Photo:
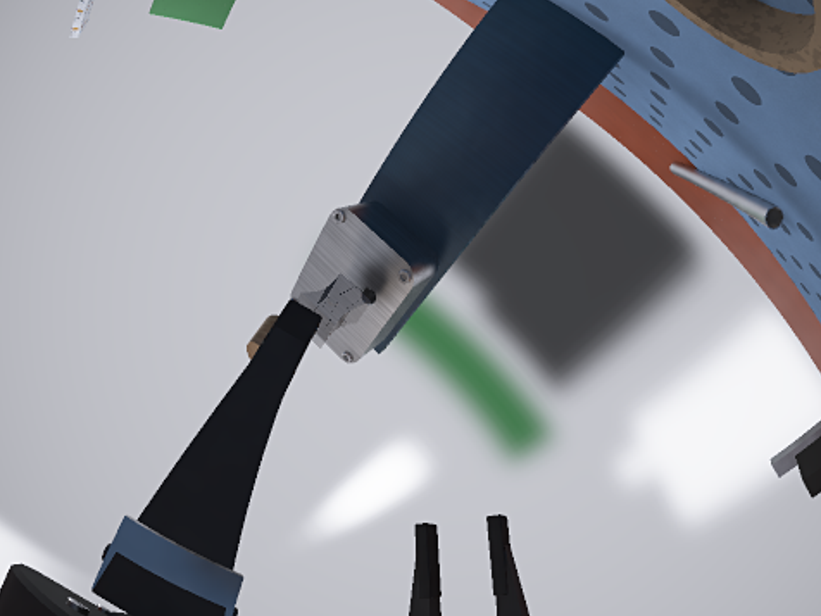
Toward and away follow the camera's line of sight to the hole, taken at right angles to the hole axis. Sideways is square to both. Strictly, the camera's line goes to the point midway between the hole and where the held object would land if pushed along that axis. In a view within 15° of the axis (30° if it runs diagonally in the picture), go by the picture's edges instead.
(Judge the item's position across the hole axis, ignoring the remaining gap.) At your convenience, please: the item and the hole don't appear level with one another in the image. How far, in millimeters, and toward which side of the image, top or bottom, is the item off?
Toward the top, 4 mm
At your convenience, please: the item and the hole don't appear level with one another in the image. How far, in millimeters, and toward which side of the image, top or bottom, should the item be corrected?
Toward the bottom, 4 mm
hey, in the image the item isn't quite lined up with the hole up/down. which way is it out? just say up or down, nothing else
up
